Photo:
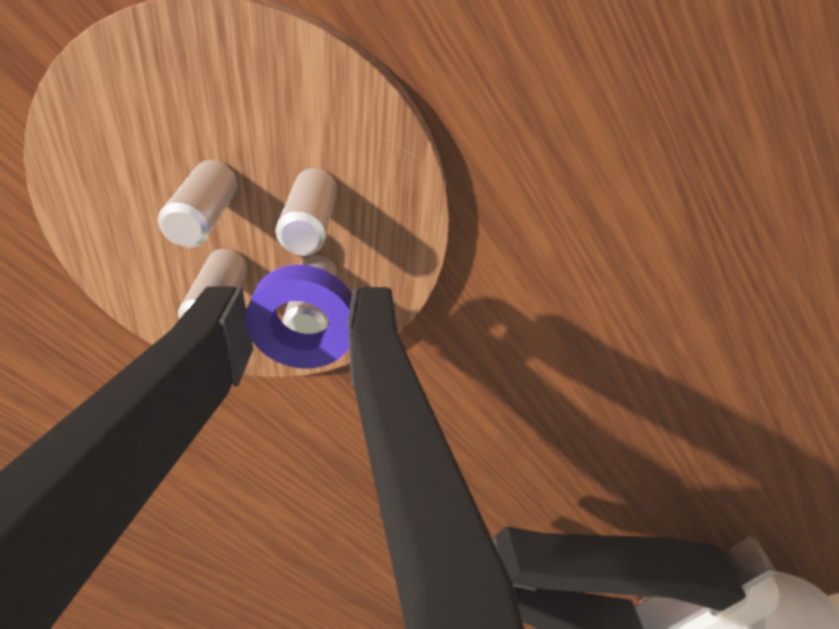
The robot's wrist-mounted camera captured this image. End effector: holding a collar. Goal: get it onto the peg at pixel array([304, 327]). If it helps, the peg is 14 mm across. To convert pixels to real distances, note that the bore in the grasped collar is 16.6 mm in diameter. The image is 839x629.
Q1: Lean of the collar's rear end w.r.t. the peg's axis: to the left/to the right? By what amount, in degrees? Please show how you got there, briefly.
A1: Leading end at [305, 309]
10 mm back along its center line: [298, 330]
If it were straight, that would be at [299, 331]
The difference has a component of 1.2 px to the left
At about 3.76 px/mm, that's 1.2 / 3.76 = 0.3 mm
Its rear end leans asin(0.3 / 10) = 2° that way, so its leading end points to the right
Answer: left, 2°
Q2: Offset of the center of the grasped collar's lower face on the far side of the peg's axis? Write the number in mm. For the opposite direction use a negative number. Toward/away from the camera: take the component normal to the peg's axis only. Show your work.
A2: Leading end at [305, 309], peg at [304, 327]
Gap along the axis ≈ 12.2 mm
Pushed straight on, it lands at [311, 286]
Its miss has a component of 41.9 px nearer to the camera
Scale that way ≈ 2.55 px/mm
Offset = 41.9 / 2.55 = 16.4 mm
Answer: -16.4
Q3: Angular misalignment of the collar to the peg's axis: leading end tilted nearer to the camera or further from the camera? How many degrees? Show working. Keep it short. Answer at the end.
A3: Leading end at [305, 309]
10 mm back along its center line: [298, 330]
If it were straight, that would be at [299, 331]
The difference has a component of 1.4 px nearer to the camera
At about 2.84 px/mm, that's 1.4 / 2.84 = 0.5 mm
Its rear end leans asin(0.5 / 10) = 3° that way, so its leading end points further from the camera
Answer: further, 3°
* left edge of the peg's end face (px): [287, 323]
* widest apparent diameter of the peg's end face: 34 px
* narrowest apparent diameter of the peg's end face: 26 px
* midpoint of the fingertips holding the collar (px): [301, 319]
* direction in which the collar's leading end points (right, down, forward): [0.00, -0.55, 0.83]
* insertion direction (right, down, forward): [-0.01, -0.60, 0.80]
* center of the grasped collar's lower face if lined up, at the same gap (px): [297, 352]
